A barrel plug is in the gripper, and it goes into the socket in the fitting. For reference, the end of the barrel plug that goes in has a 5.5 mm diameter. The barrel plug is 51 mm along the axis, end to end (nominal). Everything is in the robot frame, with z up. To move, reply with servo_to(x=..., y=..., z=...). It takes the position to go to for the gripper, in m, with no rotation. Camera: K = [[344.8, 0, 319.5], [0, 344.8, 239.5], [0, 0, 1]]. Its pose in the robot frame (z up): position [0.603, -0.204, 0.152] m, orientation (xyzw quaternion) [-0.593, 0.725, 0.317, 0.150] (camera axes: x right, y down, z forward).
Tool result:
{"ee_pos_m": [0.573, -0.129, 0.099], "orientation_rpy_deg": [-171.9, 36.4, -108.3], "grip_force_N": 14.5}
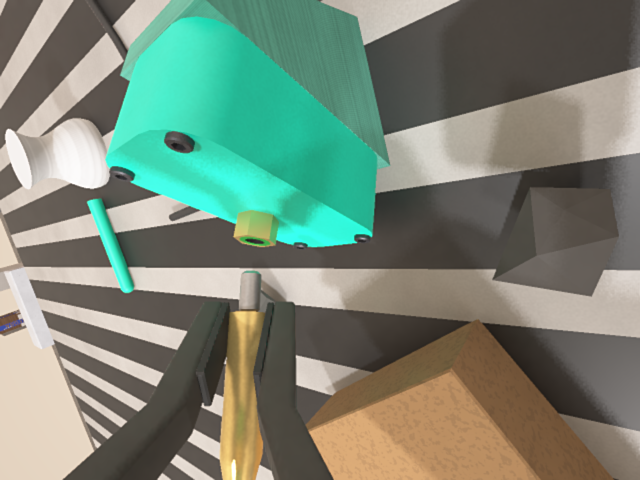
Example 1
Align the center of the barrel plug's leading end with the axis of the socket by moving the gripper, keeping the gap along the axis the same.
servo_to(x=0.571, y=-0.122, z=0.095)
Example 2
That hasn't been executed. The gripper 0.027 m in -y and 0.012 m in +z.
servo_to(x=0.573, y=-0.156, z=0.111)
